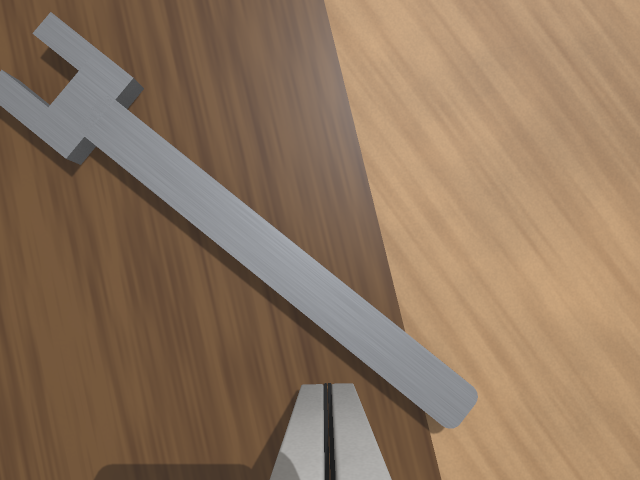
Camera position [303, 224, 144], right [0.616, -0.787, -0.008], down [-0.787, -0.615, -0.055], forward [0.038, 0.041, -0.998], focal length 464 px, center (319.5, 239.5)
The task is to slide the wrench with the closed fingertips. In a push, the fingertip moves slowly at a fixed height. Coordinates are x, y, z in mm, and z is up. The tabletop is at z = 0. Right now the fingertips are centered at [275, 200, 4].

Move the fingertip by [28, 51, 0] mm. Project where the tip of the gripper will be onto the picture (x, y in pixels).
[250, 211]

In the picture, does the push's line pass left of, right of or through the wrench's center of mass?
Right of it

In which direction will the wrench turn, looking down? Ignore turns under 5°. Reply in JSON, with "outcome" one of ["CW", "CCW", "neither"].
{"outcome": "CCW"}

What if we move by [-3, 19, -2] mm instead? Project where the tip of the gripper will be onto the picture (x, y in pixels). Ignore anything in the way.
[273, 357]

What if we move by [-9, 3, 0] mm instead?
[299, 410]
